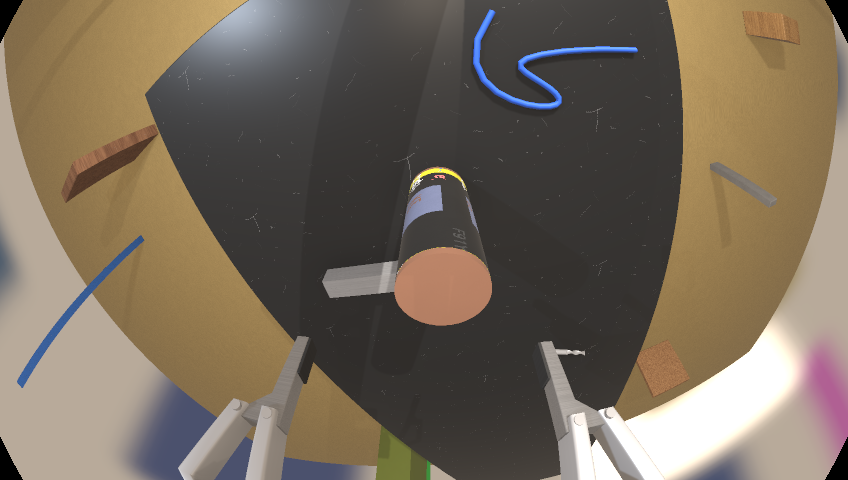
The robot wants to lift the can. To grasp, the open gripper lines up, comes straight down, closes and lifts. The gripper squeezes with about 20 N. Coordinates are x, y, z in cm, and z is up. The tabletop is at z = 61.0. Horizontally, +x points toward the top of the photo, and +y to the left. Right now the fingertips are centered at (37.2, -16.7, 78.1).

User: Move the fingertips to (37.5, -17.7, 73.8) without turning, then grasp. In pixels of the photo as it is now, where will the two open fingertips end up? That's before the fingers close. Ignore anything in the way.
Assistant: (351, 282) and (533, 284)

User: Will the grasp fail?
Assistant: No.

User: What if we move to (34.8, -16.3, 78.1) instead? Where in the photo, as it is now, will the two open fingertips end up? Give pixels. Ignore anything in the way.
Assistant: (319, 369) and (515, 375)

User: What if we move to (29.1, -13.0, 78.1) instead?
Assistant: (298, 405) and (447, 418)
